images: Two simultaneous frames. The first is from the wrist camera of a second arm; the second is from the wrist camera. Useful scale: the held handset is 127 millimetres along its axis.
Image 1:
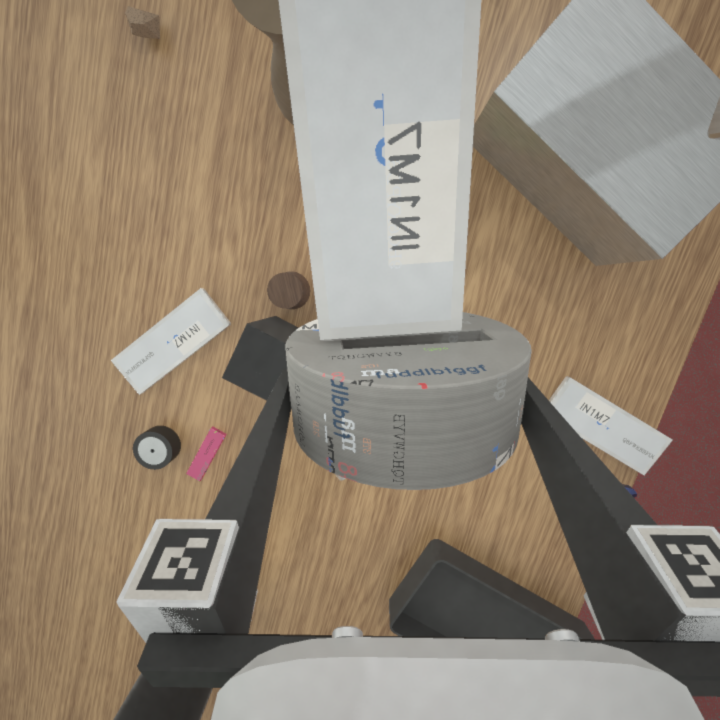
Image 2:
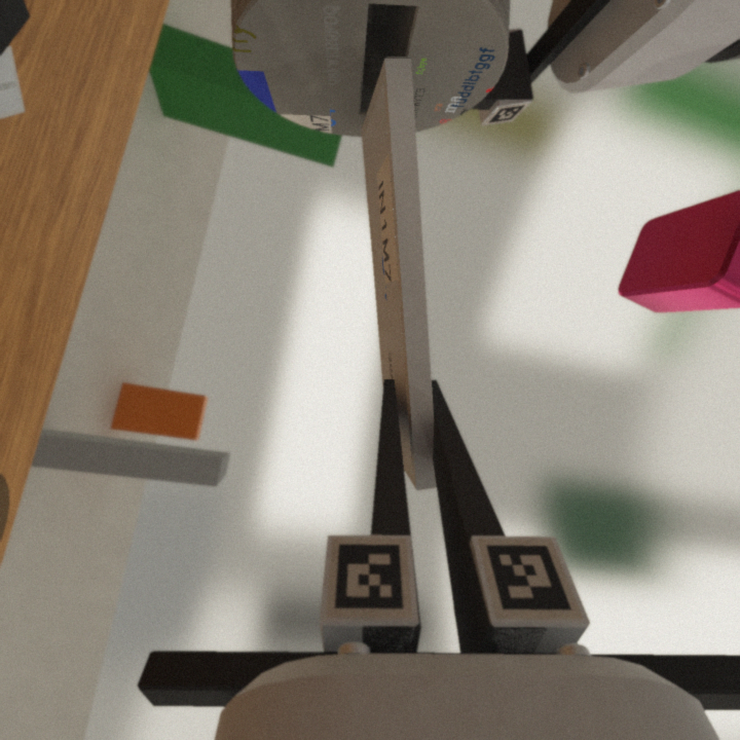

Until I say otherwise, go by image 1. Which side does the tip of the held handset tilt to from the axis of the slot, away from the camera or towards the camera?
Away
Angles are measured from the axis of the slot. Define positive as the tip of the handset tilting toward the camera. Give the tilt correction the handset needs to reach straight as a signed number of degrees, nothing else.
6
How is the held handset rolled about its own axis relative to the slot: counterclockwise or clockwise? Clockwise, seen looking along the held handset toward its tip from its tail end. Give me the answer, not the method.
Clockwise
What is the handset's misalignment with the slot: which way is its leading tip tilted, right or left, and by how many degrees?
Right, 2 degrees
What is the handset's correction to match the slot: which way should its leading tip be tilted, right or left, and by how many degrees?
Left, 2 degrees
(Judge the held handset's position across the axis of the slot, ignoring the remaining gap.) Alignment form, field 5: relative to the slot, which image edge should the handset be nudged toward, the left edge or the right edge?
Right edge
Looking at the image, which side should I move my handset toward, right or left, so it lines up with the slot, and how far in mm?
Right, 8.9 mm
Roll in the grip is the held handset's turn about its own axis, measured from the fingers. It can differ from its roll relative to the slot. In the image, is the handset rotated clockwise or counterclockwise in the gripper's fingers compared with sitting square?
clockwise
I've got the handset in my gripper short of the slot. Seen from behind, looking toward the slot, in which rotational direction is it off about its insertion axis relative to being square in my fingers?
Clockwise
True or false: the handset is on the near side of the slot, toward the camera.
True
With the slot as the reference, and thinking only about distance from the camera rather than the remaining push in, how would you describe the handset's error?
Closer to the camera than the target
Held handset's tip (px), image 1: (389, 333)
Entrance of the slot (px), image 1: (416, 338)
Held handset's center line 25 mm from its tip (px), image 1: (387, 258)
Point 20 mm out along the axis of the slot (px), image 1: (418, 278)
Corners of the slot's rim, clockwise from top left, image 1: (341, 337), (480, 328), (495, 339), (343, 348)
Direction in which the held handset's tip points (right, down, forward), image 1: [0.07, 0.89, 0.46]
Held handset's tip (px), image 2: (381, 96)
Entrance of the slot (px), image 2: (382, 71)
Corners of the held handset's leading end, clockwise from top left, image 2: (387, 56), (405, 56), (377, 125), (364, 126)
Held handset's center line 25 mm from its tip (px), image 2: (387, 178)
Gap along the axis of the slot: 2.3 mm
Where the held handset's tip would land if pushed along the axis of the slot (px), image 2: (381, 89)
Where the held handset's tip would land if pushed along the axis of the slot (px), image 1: (389, 340)
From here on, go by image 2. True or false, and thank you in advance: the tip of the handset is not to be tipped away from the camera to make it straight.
False
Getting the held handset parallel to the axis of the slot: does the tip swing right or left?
Right
